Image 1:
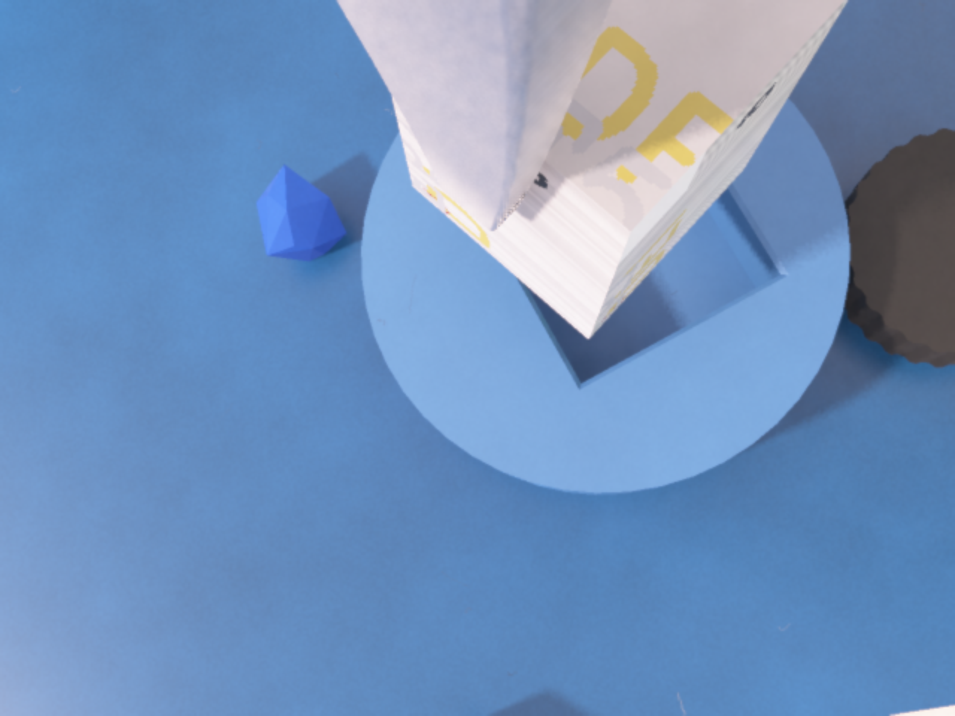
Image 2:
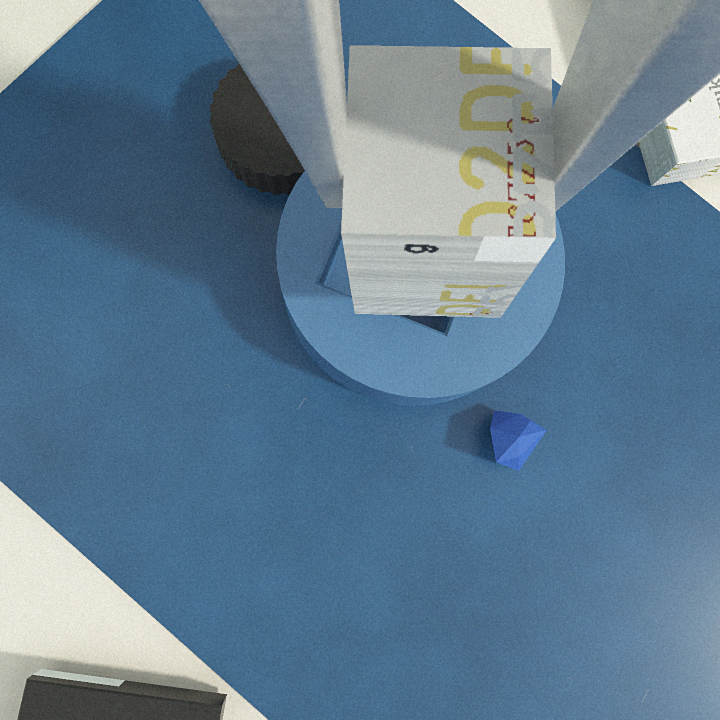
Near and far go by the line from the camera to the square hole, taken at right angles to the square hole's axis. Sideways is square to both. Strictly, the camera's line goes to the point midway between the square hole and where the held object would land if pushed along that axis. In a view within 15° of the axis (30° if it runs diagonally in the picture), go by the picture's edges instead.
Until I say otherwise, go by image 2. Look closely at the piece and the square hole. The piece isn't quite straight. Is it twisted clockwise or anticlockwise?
anticlockwise

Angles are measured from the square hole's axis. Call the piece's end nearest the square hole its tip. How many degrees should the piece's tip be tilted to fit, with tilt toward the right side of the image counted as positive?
-6°

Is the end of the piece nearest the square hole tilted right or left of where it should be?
right

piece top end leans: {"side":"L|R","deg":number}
{"side":"L","deg":6}

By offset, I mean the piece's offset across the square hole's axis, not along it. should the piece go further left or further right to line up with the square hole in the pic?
further left

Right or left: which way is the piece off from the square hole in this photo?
It's off to the right.

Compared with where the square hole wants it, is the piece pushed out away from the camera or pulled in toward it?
Pulled in
